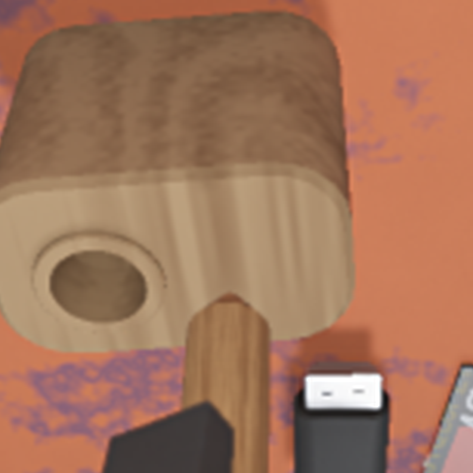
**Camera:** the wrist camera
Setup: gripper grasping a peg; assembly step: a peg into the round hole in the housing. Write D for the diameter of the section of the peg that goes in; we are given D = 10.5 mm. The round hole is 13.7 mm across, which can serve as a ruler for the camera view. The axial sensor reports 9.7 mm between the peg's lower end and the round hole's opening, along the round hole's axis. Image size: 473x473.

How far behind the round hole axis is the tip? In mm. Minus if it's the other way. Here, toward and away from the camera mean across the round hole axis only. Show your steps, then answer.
Tip at [230, 299], round hole at [98, 287]
Gap along the axis ≈ 9.7 mm
Pushed straight in, it lands at [232, 251]
Its miss has a component of 51.0 px toward the viewer
Scale that way ≈ 5.48 px/mm
Offset = 51.0 / 5.48 = 9.3 mm
=> -9.3

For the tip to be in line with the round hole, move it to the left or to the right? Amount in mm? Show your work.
Tip at [230, 299], round hole at [98, 287]
Gap along the axis ≈ 9.7 mm
Pushed straight in, it lands at [232, 251]
Its miss has a component of 129.2 px to the right
Scale that way ≈ 7.32 px/mm
Offset = 129.2 / 7.32 = 17.7 mm
=> Left, 17.7 mm
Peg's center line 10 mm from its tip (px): [227, 354]
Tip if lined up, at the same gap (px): [90, 336]
